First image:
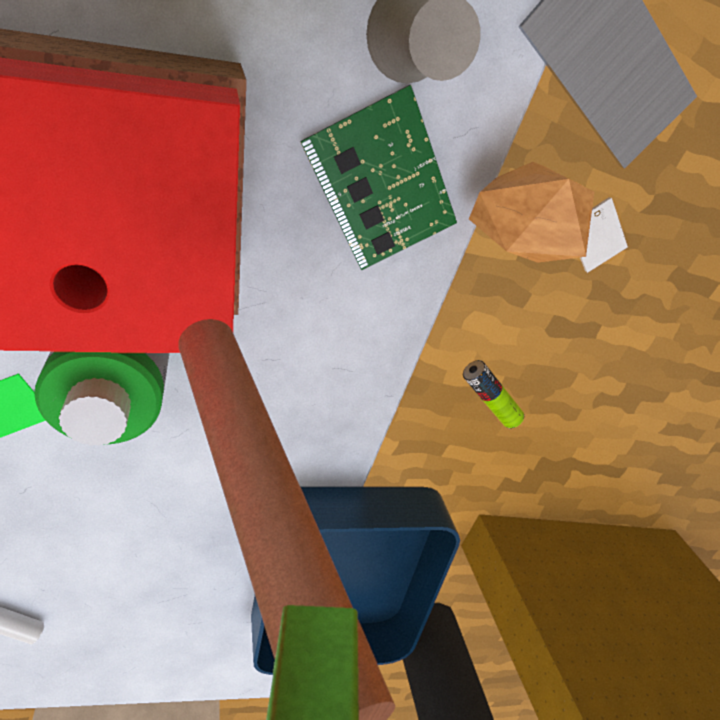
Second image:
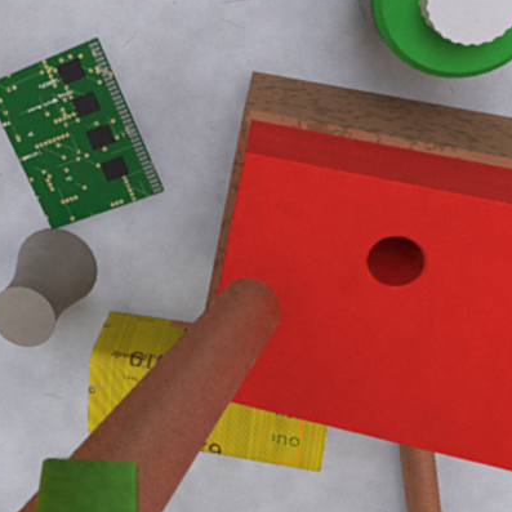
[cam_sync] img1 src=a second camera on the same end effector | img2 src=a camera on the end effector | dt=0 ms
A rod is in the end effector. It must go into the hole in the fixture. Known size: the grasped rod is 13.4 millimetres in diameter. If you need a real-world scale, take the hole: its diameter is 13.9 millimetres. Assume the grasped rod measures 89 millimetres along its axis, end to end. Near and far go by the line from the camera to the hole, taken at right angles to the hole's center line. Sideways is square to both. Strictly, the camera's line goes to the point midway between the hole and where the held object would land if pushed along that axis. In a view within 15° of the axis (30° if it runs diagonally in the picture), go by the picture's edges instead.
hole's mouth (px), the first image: [80, 288]
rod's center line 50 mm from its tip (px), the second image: [166, 417]
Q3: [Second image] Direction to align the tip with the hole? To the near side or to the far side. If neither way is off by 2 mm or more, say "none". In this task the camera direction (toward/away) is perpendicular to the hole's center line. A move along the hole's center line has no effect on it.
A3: far side
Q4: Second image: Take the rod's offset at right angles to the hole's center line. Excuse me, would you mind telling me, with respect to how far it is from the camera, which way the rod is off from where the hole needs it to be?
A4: Too near the camera
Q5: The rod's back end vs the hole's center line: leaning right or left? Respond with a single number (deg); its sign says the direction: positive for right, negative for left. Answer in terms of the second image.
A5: -11
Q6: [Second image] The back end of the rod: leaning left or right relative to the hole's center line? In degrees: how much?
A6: left, 11°
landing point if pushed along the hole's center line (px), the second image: [256, 243]
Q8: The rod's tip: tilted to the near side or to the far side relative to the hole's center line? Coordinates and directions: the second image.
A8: far side
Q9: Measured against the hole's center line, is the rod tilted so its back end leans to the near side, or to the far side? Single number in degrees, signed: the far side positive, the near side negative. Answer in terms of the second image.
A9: -11
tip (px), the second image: [250, 307]
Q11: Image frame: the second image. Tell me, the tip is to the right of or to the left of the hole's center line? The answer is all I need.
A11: left
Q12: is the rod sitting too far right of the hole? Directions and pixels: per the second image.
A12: no
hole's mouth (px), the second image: [395, 262]
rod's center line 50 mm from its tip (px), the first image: [266, 503]
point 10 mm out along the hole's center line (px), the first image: [72, 304]
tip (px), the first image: [206, 341]
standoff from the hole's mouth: 33.1 mm
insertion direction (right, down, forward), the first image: [-0.21, -0.53, 0.82]
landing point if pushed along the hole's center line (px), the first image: [209, 285]
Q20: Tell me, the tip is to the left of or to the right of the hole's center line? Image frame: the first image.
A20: right
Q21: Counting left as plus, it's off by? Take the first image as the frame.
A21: -32.8 mm
